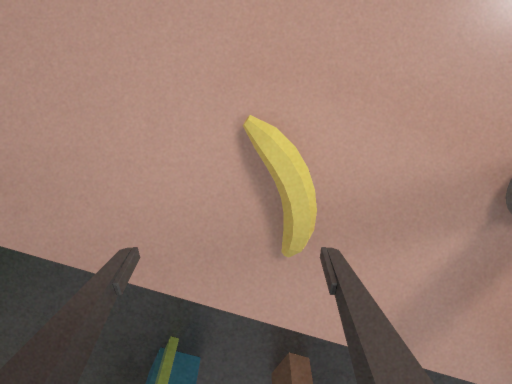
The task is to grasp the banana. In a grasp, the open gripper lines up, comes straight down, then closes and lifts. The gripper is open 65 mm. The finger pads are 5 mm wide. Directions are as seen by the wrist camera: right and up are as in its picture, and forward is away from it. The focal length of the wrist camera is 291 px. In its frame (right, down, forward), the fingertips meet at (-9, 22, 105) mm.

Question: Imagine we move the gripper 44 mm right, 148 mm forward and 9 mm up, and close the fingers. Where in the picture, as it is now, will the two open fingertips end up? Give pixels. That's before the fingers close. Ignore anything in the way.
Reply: (258, 206) and (333, 206)

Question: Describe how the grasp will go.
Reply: It's held firmly, and lifts cleanly.

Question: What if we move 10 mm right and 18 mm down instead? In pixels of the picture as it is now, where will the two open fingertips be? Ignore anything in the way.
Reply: (166, 301) and (346, 301)

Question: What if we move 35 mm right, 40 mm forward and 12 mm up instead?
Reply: (241, 210) and (372, 210)

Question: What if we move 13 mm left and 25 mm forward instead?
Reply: (132, 240) and (277, 240)
